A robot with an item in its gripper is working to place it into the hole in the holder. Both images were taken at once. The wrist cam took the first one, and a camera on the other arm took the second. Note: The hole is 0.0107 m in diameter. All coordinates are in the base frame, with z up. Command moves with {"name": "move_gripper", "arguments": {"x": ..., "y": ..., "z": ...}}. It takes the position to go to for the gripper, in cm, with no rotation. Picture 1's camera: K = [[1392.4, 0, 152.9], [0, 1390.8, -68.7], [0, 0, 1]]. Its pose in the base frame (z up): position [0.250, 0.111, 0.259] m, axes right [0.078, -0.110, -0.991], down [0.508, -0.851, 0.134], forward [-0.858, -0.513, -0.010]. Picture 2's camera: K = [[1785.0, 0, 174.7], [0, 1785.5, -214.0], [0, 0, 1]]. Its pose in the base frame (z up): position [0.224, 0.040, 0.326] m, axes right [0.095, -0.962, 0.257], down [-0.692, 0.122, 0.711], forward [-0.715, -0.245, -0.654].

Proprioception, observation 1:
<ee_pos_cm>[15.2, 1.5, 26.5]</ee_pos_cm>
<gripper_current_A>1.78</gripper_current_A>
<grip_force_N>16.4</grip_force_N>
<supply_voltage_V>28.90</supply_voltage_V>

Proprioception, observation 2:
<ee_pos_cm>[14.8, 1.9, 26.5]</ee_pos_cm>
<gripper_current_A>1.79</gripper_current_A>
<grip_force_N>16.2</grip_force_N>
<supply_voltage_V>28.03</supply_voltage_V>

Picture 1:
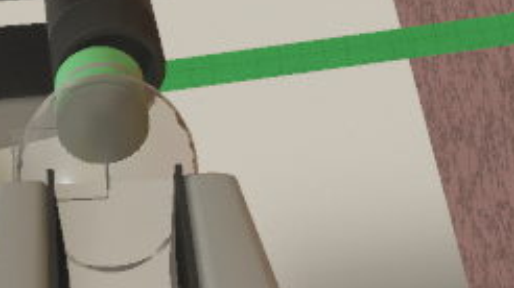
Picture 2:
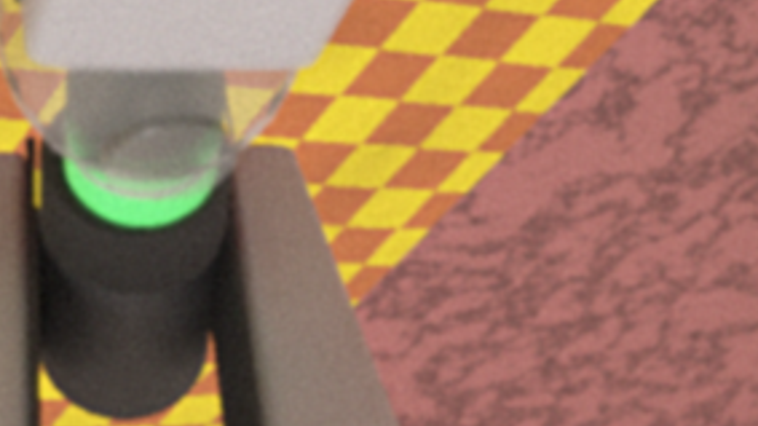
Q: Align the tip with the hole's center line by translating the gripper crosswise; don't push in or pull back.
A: {"name": "move_gripper", "arguments": {"x": 14.8, "y": 1.9, "z": 26.4}}
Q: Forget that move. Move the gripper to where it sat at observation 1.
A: {"name": "move_gripper", "arguments": {"x": 15.2, "y": 1.5, "z": 26.5}}
